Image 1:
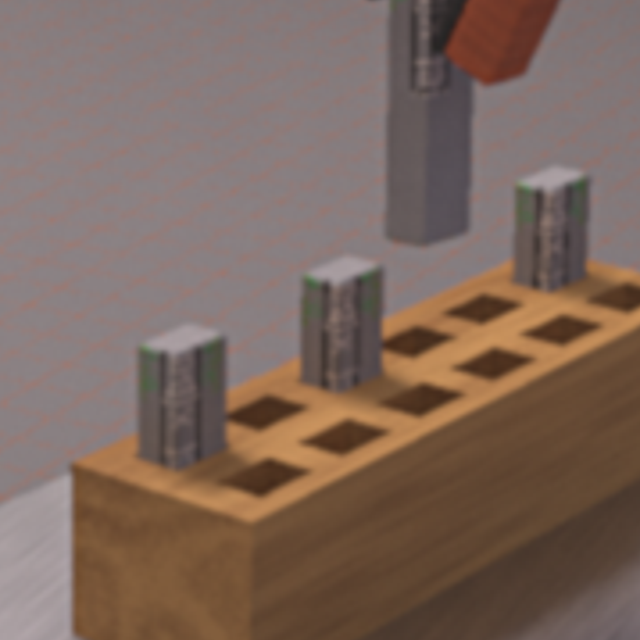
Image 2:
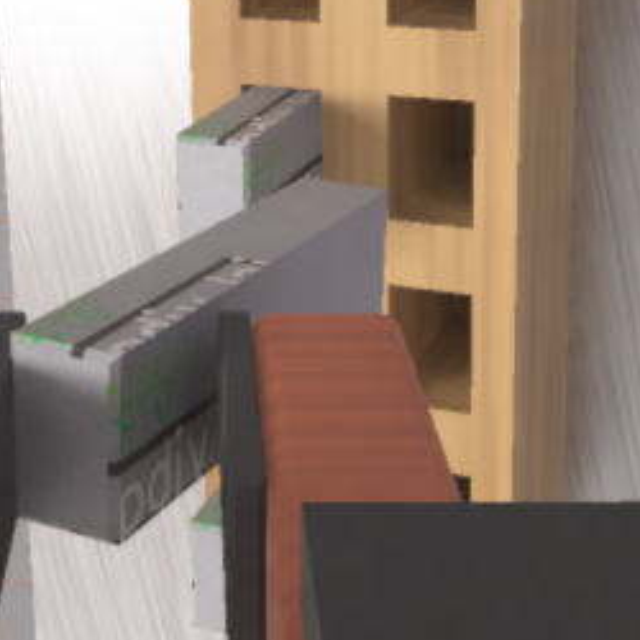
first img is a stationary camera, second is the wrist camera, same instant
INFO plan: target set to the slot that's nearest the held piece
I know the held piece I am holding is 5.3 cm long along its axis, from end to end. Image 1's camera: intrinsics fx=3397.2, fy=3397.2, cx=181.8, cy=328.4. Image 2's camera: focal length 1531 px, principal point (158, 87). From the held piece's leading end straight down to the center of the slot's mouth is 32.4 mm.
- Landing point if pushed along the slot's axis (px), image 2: (432, 162)
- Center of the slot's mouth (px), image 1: (421, 399)
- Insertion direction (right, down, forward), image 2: [0.43, -0.23, 0.87]
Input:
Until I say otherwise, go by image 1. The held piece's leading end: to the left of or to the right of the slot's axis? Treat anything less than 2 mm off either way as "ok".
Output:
ok
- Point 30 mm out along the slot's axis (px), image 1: (425, 249)
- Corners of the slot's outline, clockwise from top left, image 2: (387, 94), (474, 101), (473, 229), (387, 219)
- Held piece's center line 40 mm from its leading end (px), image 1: (432, 24)
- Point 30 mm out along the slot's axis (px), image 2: (349, 242)
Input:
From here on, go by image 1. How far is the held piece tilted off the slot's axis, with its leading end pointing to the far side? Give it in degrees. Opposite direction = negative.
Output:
-5
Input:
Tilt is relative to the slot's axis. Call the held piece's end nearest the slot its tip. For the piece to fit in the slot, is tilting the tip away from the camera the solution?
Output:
Yes
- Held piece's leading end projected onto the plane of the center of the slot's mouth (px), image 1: (422, 399)
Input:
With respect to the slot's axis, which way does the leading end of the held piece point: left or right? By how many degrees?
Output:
0°
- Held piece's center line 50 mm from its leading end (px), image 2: (85, 424)
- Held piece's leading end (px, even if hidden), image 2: (344, 250)
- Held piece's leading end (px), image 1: (427, 237)
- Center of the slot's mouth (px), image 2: (430, 161)
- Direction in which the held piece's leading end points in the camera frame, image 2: [0.48, -0.16, 0.86]
